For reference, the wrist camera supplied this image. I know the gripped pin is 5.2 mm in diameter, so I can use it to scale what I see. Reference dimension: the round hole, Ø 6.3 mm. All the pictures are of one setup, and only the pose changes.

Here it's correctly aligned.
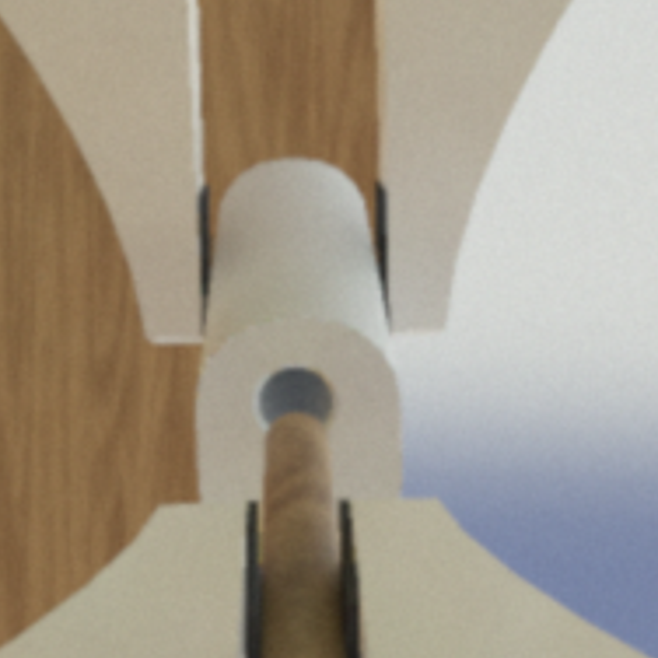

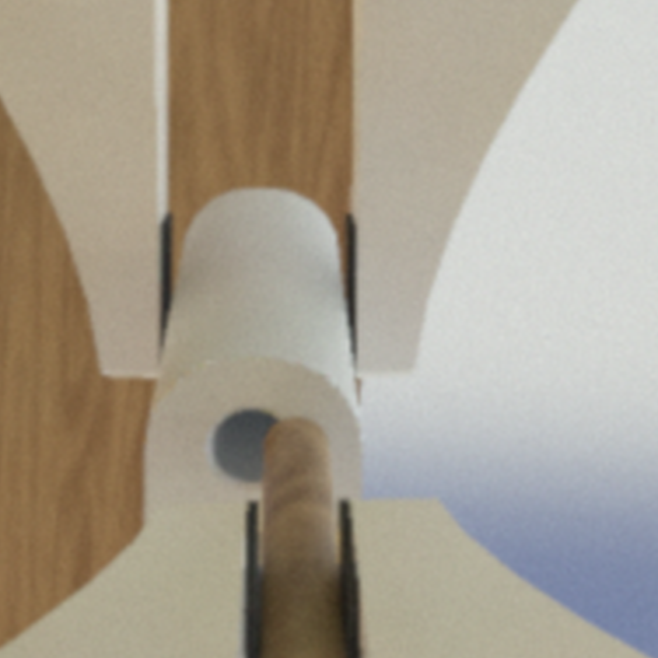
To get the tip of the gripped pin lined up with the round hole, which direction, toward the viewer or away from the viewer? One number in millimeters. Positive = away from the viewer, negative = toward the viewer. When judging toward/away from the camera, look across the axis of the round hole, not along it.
0.1
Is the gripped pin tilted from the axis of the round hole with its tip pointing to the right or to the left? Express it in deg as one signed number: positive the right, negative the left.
0.0
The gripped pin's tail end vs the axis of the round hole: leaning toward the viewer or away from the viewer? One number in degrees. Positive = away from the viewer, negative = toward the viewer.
0.0
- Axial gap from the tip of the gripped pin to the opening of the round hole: 0.2 mm
